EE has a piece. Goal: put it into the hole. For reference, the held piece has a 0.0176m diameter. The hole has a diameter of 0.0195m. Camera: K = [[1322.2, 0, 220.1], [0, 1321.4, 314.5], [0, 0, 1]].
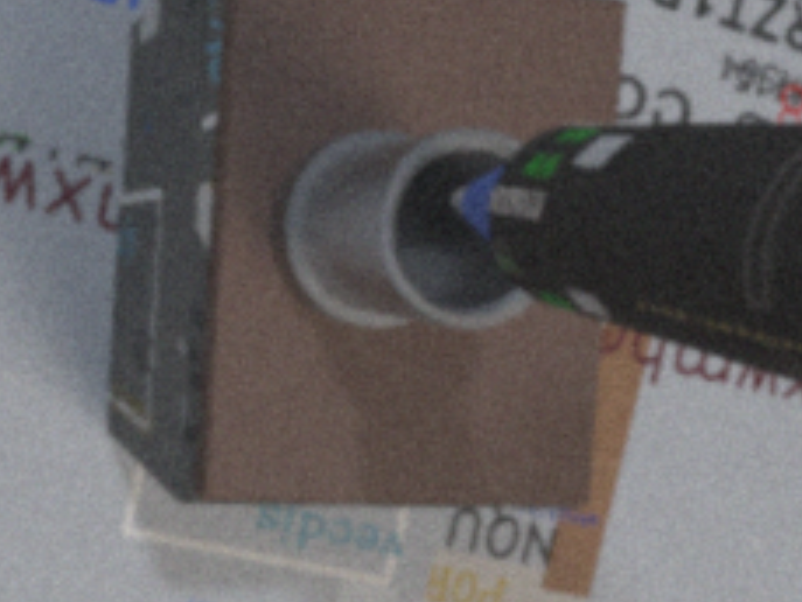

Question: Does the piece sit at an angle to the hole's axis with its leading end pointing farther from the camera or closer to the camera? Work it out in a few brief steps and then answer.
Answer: Leading end at [458, 199]
50 mm back along its center line: [671, 231]
If it were straight, that would be at [706, 184]
The difference has a component of 33.8 px closer to the camera
At about 10.88 px/mm, that's 33.8 / 10.88 = 3.1 mm
Its tail end leans asin(3.1 / 50) = 4° that way, so its leading end points farther from the camera
=> Farther
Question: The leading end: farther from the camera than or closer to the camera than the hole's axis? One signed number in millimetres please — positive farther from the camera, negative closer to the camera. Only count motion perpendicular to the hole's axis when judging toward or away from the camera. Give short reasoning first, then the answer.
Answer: Leading end at [458, 199], hole at [473, 228]
Gap along the axis ≈ 2.1 mm
Pushed straight in, it lands at [451, 199]
Its miss has a component of 21.3 px closer to the camera
Scale that way ≈ 7.72 px/mm
Offset = 21.3 / 7.72 = 2.8 mm
=> -2.8
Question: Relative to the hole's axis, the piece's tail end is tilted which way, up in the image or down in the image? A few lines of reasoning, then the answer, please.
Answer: Leading end at [458, 199]
50 mm back along its center line: [671, 231]
If it were straight, that would be at [706, 184]
The difference has a component of 45.2 px down in the image
At about 12.23 px/mm, that's 45.2 / 12.23 = 3.7 mm
Its tail end leans asin(3.7 / 50) = 4° that way, so its leading end points up in the image
=> Down
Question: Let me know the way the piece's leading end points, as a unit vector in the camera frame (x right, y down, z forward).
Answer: [-0.17, -0.14, 0.98]
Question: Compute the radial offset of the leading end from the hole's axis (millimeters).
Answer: 4.5
